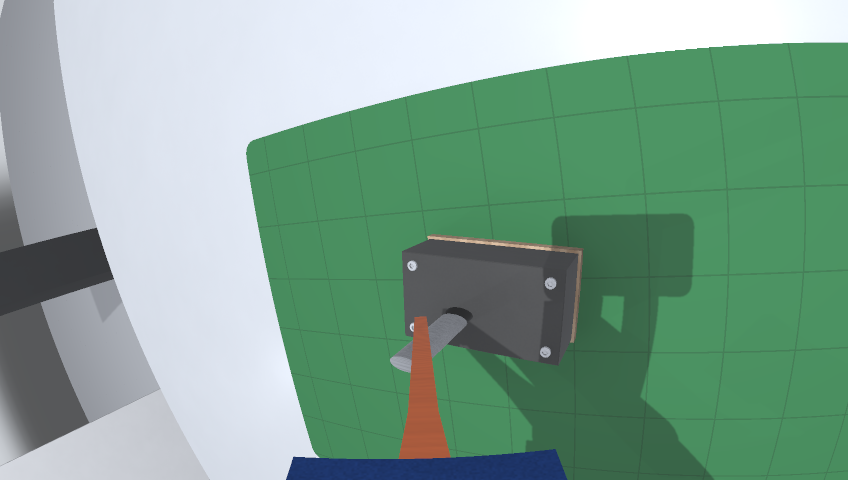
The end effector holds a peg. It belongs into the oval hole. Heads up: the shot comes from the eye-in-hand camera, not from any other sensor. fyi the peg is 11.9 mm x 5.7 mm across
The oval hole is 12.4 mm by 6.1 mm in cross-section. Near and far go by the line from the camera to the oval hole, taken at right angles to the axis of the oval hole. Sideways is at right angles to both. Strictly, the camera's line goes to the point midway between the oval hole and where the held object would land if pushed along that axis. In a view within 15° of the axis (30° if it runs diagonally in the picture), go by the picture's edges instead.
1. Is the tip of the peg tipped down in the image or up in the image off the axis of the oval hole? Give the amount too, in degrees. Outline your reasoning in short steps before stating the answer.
Tip at (453, 320)
30 mm back along its center line: (417, 353)
If it were straight, that would be at (417, 350)
The difference has a component of 2.1 px down in the image
At about 2.82 px/mm, that's 2.1 / 2.82 = 0.7 mm
Its back end leans asin(0.7 / 30) = 1° that way, so its tip points up in the image
So: Up, 1°

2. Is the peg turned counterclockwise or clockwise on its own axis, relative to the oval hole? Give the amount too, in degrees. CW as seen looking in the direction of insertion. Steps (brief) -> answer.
Across its tip, its midline runs from (441, 317) to (466, 323)
Matched to the oval hole, that would run from (441, 318) to (466, 322)
So it's rolled about 1° clockwise
So: Clockwise, 1°

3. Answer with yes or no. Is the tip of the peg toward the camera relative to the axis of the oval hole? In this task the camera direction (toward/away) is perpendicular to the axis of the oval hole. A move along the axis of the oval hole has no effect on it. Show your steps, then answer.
Tip at (453, 320), oval hole at (459, 314)
Gap along the axis ≈ 3.1 mm
Pushed straight in, it lands at (457, 317)
Its miss has a component of 3.7 px away from the camera
Scale that way ≈ 2.04 px/mm
Offset = 3.7 / 2.04 = 1.8 mm
So: No

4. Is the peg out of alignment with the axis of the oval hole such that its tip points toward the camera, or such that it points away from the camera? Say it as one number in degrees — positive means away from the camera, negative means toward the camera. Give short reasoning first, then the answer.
If it were straight, the peg would be seen about 34° from end-on
It's seen about 36° from end-on
Its back end leans 36 - 34 = 2° away from the camera, so its tip points toward the camera
So: -2

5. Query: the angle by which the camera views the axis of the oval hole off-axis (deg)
33°

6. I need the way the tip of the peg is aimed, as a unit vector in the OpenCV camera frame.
[0.50, -0.26, 0.83]

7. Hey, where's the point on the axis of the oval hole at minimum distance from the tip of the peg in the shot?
(455, 317)
